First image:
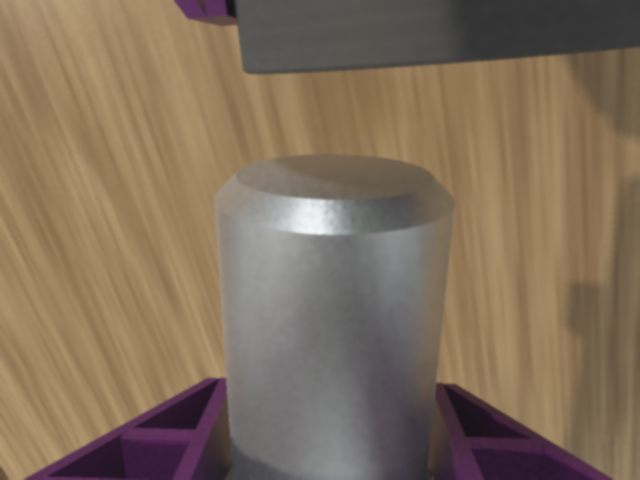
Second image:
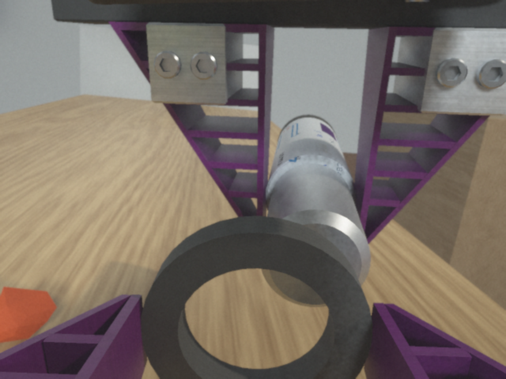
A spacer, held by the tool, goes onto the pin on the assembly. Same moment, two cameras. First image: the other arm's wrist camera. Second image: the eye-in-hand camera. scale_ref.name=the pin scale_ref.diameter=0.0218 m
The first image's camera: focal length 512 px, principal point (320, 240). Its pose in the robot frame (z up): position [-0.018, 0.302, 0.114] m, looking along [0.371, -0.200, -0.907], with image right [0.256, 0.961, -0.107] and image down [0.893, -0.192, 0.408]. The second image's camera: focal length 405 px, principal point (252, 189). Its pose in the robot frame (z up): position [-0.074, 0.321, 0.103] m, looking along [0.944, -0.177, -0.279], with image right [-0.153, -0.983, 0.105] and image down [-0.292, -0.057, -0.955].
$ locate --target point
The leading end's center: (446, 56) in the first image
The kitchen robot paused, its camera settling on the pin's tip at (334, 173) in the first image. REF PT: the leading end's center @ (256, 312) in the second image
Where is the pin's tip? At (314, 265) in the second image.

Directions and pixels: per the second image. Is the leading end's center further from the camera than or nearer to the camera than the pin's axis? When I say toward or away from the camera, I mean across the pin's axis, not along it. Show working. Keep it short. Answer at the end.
The second image: leading end at (256, 312), pin at (314, 265)
The first image: leading end at (446, 56), pin at (334, 173)
Let g be the gap along the axis, d the offset away from the second image's camera, and s the offset to the right in the second image
s ≈ -10.1 mm
In the second image it looks 7.7 mm out along the axis: 0.5 g + 0.86 d + 0.11 s = 7.7
In the first image it looks 10.8 mm out along the axis: 0.97 g + 0.23 d = 10.8
Solving: g = 10.1 mm, d = 4.4 mm
=> further
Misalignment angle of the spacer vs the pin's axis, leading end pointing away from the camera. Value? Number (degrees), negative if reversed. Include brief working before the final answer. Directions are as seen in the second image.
Leading end at (256, 312)
10 mm back along its center line: (255, 352)
If it were straight, that would be at (249, 352)
The difference has a component of 0.3 px further from the camera
At about 5.29 px/mm, that's 0.3 / 5.29 = 0.1 mm
Its tail end leans asin(0.1 / 10) = 1° that way, so its leading end points nearer to the camera
=> -1
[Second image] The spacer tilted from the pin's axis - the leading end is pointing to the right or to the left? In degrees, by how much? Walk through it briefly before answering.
Leading end at (256, 312)
10 mm back along its center line: (255, 352)
If it were straight, that would be at (249, 352)
The difference has a component of 5.6 px to the right
At about 6.53 px/mm, that's 5.6 / 6.53 = 0.9 mm
Its tail end leans asin(0.9 / 10) = 5° that way, so its leading end points to the left
=> left, 5 degrees
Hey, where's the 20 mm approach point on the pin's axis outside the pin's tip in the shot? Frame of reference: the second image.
(318, 334)
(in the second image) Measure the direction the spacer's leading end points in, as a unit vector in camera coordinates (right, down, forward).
[0.03, -0.34, 0.94]
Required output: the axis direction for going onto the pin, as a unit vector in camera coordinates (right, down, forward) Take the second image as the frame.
[0.11, -0.33, 0.94]
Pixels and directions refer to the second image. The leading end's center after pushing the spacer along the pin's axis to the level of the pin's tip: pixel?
(261, 281)
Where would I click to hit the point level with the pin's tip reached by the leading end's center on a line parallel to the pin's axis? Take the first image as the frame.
(436, 164)
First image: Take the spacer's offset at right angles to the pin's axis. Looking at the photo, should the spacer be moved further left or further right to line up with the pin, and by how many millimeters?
Further left, 9.6 mm
